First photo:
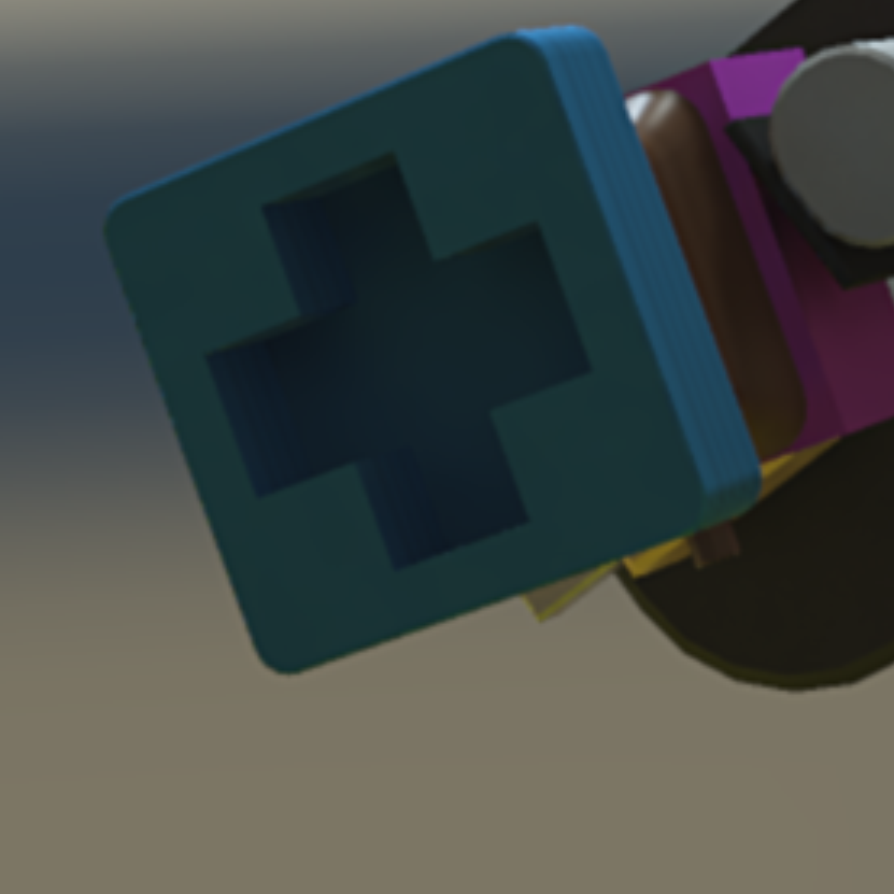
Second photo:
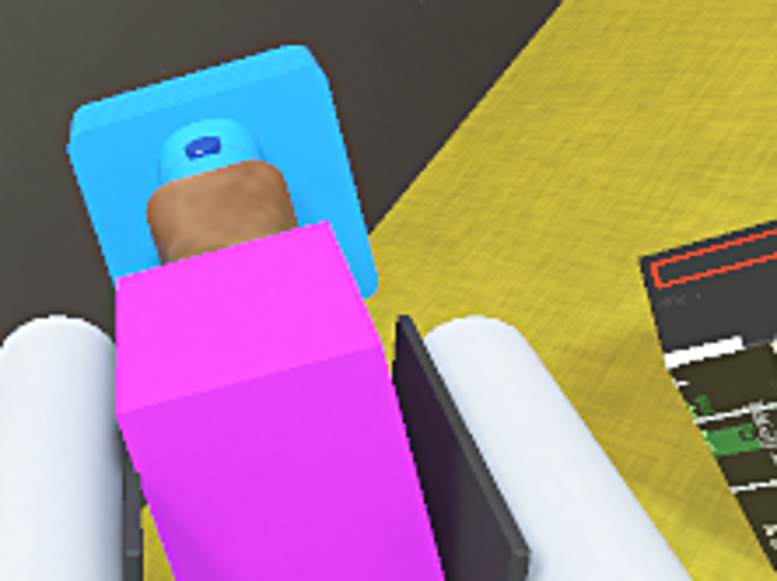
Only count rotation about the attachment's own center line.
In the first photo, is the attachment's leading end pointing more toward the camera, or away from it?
toward
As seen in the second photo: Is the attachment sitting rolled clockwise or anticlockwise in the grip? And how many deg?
anticlockwise, 17 degrees
